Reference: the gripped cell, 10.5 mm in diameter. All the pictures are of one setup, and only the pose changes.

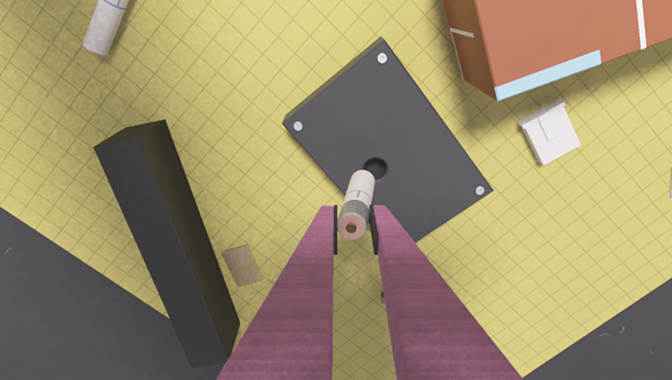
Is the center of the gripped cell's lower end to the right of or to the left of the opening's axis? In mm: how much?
7 mm left
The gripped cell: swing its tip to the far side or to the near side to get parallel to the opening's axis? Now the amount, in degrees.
3.0 degrees to the near side
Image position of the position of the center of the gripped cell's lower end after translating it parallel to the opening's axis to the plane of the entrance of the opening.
(360, 164)

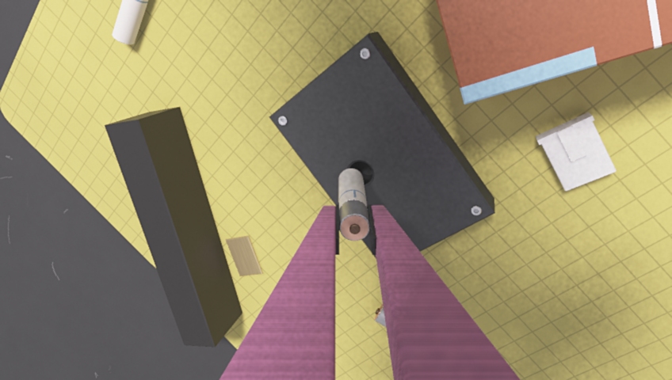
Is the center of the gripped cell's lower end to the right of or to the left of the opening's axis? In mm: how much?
2 mm left
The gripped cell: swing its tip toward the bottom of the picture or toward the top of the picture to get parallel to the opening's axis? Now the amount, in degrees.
1.4 degrees down
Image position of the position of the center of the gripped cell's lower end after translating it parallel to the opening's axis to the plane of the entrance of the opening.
(355, 173)

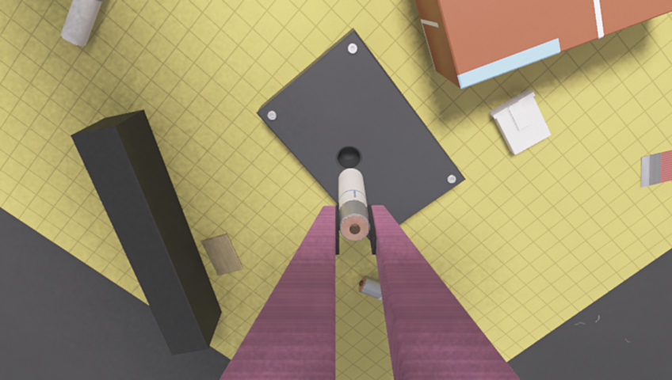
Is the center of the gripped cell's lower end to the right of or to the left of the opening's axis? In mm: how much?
0 mm
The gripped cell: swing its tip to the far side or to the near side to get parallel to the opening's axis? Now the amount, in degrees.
0.0 degrees
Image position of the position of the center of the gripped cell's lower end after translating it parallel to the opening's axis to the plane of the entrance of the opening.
(349, 158)

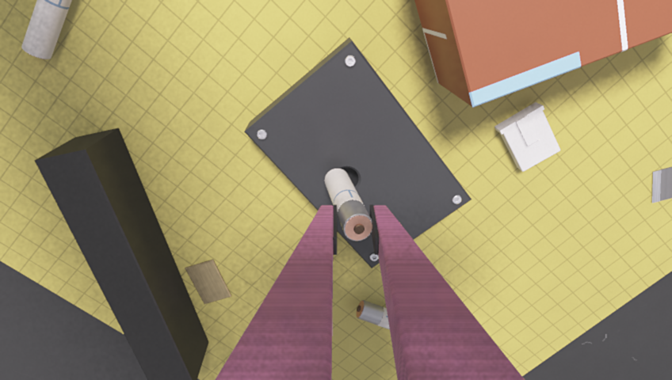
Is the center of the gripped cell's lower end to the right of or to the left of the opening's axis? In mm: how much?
4 mm left
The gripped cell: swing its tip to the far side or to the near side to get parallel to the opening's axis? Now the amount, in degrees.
1.3 degrees to the far side
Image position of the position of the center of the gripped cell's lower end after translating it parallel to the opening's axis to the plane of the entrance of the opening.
(335, 173)

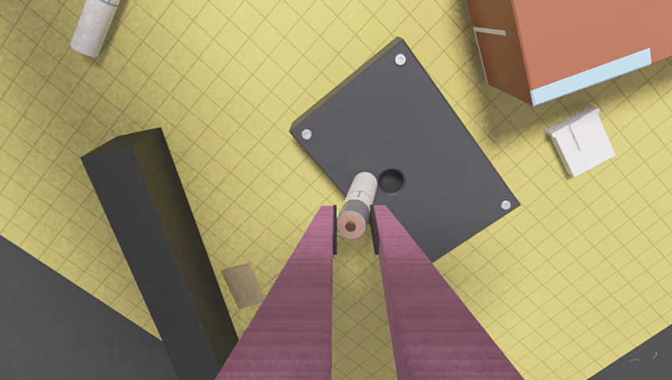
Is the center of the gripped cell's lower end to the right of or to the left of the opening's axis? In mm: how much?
11 mm left
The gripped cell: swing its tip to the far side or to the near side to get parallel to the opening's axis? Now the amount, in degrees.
4.5 degrees to the near side
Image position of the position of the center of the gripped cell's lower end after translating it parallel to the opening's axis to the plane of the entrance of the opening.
(365, 182)

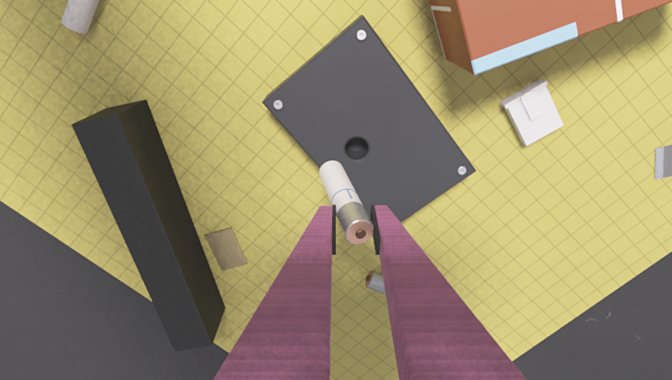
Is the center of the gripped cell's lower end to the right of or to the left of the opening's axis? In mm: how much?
12 mm left
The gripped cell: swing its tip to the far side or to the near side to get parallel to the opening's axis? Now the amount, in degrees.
9.4 degrees to the far side
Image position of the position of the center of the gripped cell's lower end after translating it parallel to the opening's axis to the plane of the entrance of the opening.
(331, 152)

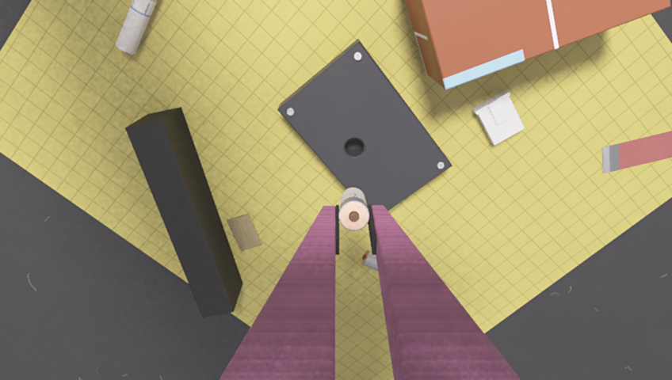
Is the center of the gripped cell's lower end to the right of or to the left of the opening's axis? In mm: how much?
3 mm left
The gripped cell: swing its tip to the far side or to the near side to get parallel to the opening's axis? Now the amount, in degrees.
17.4 degrees to the near side
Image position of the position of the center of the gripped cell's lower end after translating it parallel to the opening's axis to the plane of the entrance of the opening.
(348, 149)

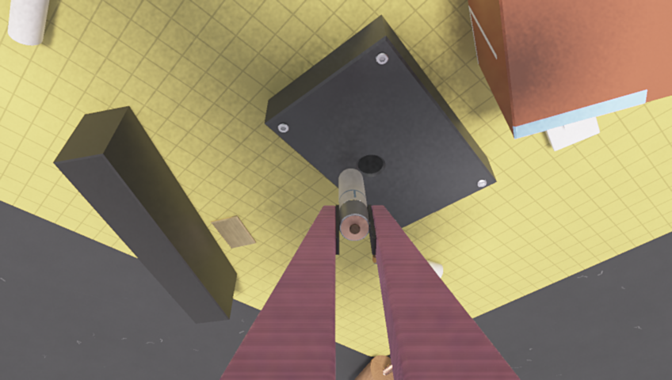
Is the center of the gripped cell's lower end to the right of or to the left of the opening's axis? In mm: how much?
9 mm left
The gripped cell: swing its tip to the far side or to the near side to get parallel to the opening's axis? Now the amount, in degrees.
21.7 degrees to the near side
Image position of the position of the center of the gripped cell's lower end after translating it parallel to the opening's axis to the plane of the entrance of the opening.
(350, 170)
